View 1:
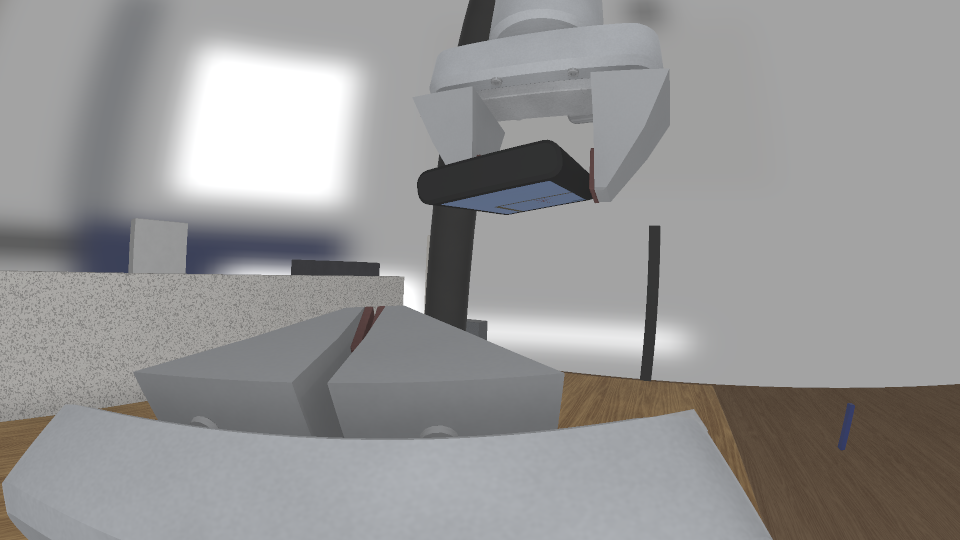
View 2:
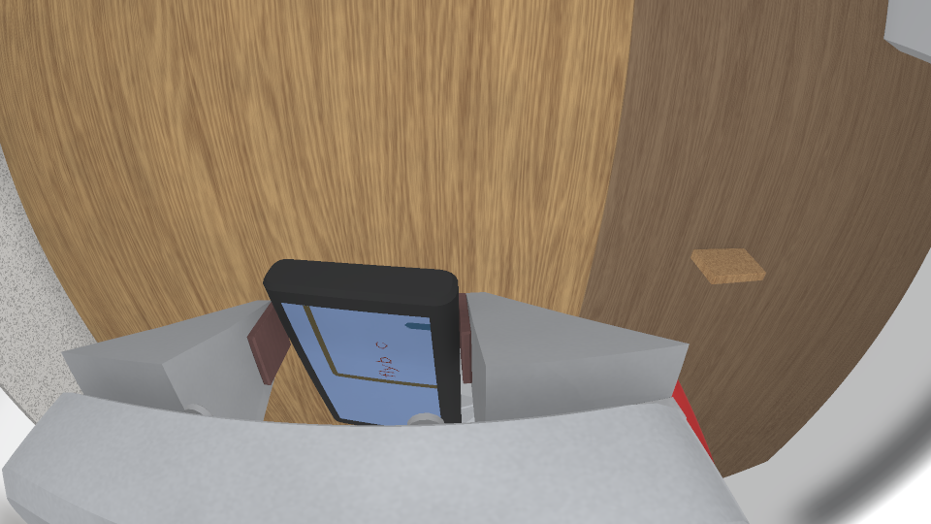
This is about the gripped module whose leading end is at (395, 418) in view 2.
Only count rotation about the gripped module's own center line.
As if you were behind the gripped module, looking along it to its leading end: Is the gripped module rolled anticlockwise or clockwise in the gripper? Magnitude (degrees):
clockwise, 9.5°
